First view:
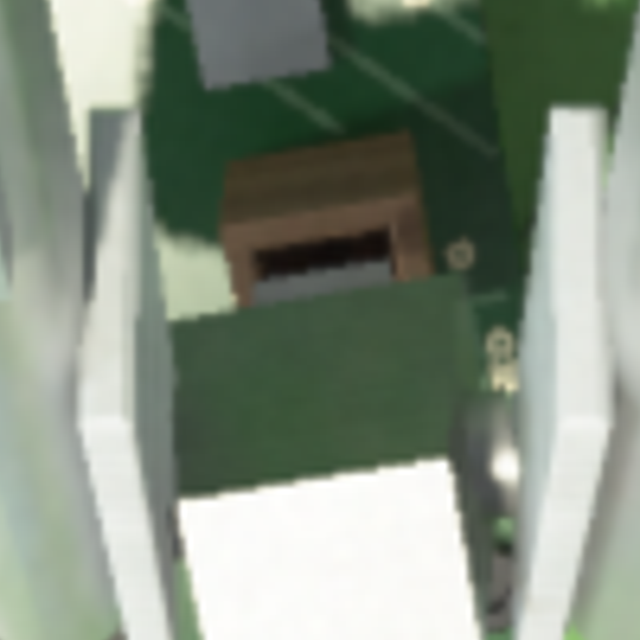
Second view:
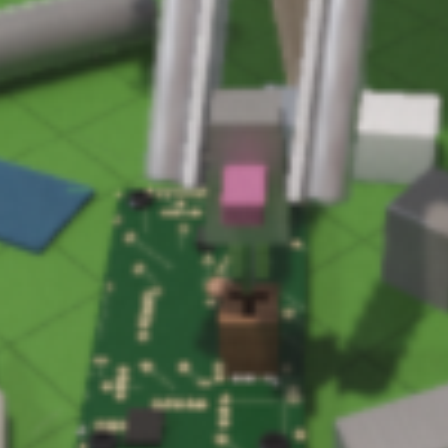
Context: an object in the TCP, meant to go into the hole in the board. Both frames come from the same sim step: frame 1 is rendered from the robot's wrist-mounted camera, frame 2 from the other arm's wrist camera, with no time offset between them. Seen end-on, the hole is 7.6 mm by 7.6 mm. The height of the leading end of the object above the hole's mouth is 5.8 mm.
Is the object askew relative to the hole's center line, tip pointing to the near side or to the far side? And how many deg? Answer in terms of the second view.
0°
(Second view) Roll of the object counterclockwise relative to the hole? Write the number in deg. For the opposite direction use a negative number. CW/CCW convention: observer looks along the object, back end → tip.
0
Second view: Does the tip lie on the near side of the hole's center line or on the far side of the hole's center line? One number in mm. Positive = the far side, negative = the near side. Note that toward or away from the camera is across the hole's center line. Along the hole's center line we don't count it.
0
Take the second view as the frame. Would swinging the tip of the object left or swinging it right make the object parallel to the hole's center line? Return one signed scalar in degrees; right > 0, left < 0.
0
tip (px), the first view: [333, 333]
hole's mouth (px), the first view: [334, 305]
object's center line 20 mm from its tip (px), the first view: [332, 446]
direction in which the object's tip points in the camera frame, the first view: [0.00, -0.33, 0.95]
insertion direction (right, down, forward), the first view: [0.00, -0.33, 0.94]
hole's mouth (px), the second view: [249, 303]
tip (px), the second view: [249, 280]
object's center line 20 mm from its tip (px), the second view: [247, 197]
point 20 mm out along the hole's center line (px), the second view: [248, 222]
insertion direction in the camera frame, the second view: [0.01, 0.73, 0.68]
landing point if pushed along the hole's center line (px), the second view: [249, 302]
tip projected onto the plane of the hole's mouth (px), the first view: [333, 304]
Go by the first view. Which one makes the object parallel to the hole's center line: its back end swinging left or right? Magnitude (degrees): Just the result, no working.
0°
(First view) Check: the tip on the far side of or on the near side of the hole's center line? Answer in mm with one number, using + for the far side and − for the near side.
0
